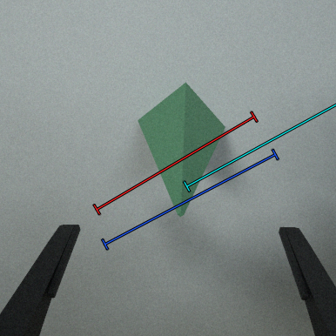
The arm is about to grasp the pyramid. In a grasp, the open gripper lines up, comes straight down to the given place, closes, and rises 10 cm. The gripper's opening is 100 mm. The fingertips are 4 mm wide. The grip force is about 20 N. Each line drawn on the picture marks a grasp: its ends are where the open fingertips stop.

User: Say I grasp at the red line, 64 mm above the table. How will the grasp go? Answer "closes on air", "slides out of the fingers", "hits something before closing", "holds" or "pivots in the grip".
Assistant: closes on air
